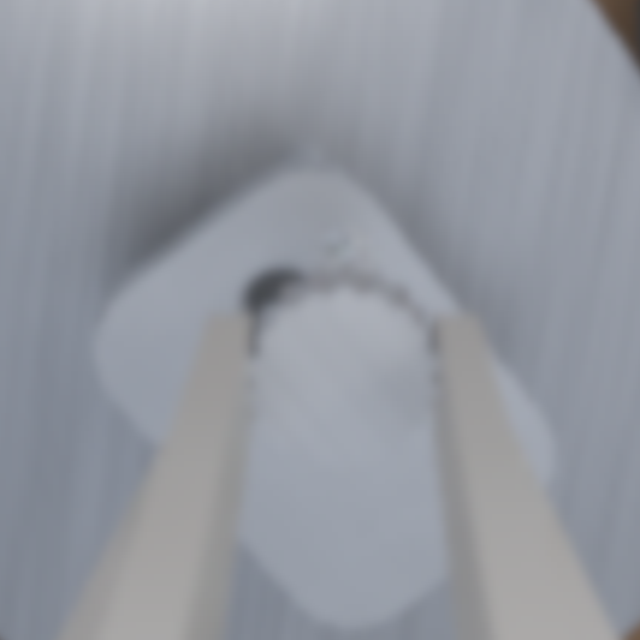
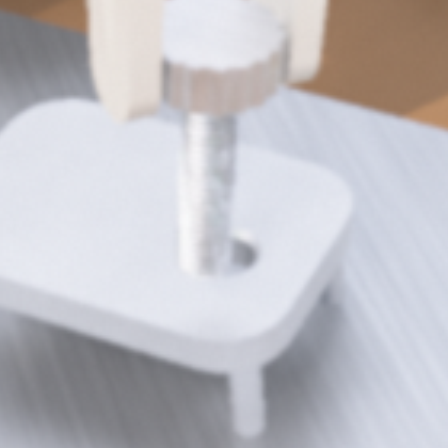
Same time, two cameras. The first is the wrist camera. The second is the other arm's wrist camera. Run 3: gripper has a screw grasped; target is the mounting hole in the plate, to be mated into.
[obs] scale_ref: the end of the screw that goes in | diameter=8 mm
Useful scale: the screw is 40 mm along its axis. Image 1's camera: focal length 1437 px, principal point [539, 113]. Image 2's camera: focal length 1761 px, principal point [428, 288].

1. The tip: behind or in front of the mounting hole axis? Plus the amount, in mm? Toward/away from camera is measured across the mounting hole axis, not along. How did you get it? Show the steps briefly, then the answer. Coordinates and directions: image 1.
Image 1: tip at [345, 255], mounting hole at [280, 305]
Image 2: tip at [203, 262], mounting hole at [226, 252]
Let g be the gap along the axis, d the offset away from image 1's camera, and s the offset to the right in image 1
s ≈ 9.8 mm
In image 1 it looks -4.3 mm out along the axis: 0.33 g + 0.94 d - 0.07 s = -4.3
In image 2 it looks -1.3 mm out along the axis: 0.73 g + 0.54 d - 0.42 s = -1.3
Solving: g = 9.1 mm, d = -7.0 mm
=> in front, 7.0 mm
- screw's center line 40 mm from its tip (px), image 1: [343, 378]
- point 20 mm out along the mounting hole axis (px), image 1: [291, 360]
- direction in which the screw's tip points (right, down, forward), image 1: [-0.13, -0.21, 0.97]
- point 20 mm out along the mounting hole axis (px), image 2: [217, 153]
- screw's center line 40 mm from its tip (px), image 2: [212, 31]
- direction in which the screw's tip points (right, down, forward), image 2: [-0.11, 0.75, 0.65]
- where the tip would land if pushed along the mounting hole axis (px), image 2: [208, 306]
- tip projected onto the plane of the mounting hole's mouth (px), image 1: [337, 234]
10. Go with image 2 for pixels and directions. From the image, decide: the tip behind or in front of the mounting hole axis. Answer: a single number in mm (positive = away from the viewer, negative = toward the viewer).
-11.6
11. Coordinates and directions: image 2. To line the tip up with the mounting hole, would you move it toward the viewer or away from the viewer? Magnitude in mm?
away, 11.6 mm
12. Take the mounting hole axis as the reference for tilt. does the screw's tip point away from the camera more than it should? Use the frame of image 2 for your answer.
no
